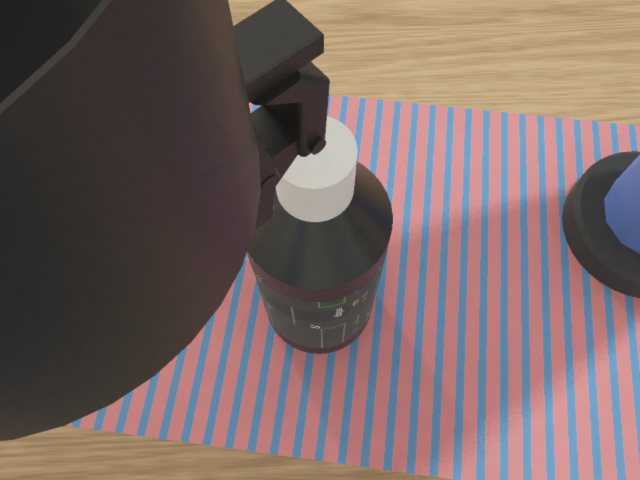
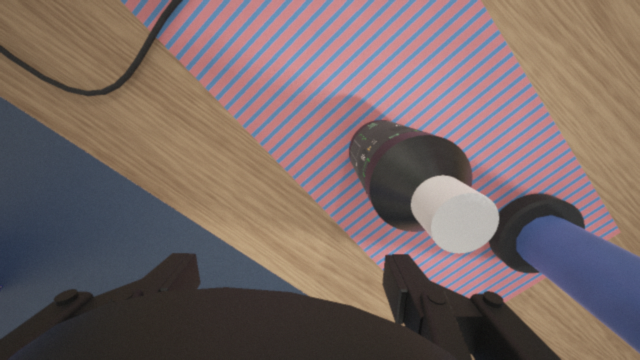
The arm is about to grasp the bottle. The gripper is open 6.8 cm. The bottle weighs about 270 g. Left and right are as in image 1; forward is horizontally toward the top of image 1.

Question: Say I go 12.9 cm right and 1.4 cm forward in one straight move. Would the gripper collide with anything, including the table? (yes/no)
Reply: no
